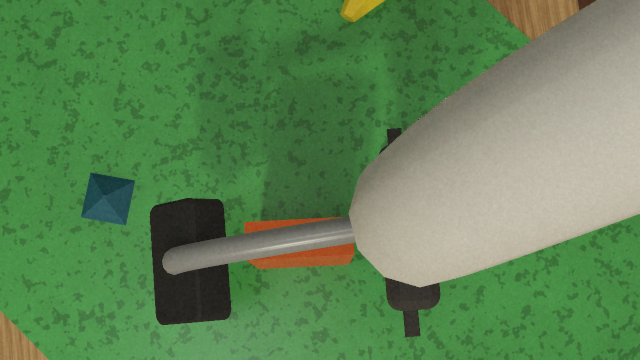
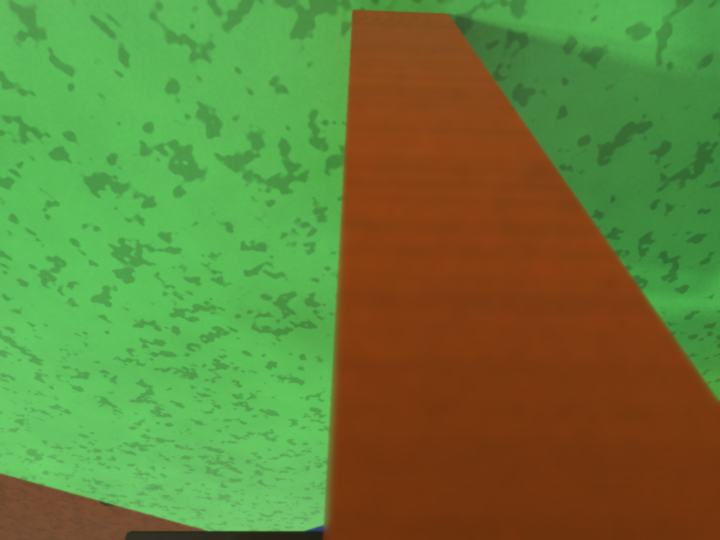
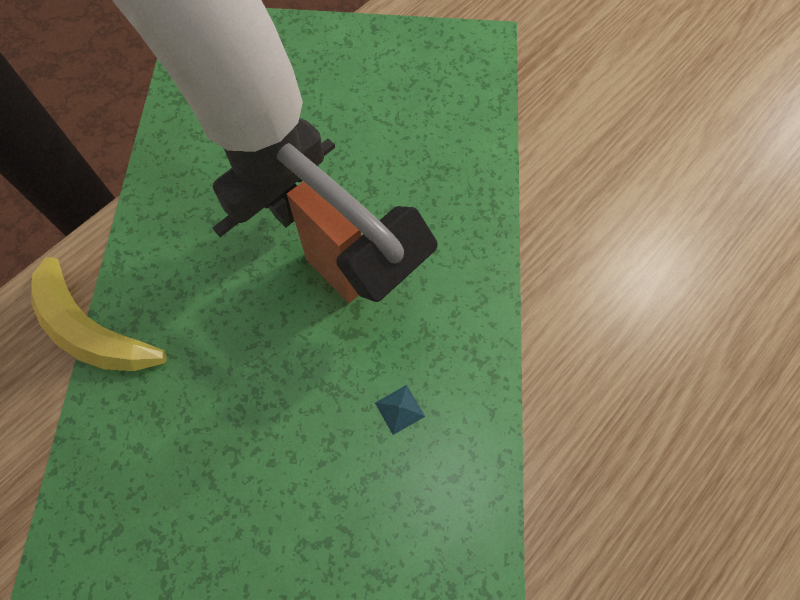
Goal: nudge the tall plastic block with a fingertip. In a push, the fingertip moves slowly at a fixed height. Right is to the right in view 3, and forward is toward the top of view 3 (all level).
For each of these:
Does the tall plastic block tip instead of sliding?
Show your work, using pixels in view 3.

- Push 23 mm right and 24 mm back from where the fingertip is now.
Center of mass: (330, 245)
Path: (286, 218) to (311, 242)
The push is 26 mm up, and the edge of the base is 29 mm past the center of mass.
Tipping takes table friction over about 1.1, and most tables have less.
Answer: No.
